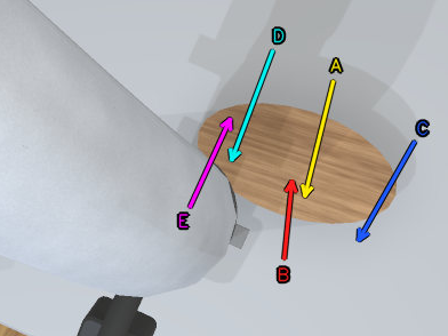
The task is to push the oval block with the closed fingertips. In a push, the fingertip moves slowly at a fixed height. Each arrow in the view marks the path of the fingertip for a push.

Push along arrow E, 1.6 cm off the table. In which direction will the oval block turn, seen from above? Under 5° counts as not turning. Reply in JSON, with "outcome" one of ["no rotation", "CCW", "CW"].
{"outcome": "CW"}
